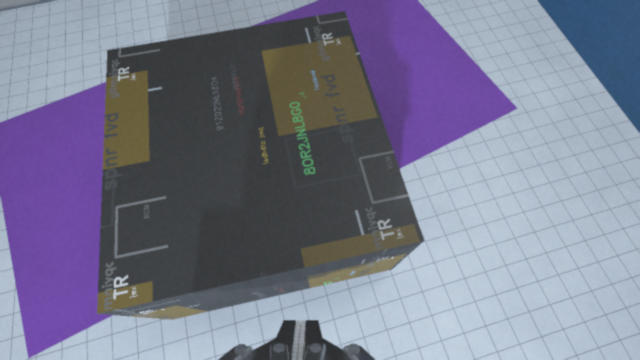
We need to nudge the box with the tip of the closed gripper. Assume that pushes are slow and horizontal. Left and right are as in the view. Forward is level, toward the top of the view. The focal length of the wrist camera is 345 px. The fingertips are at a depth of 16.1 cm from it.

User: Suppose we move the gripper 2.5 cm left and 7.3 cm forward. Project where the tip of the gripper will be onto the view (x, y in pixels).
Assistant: (258, 196)

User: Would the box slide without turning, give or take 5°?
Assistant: Yes
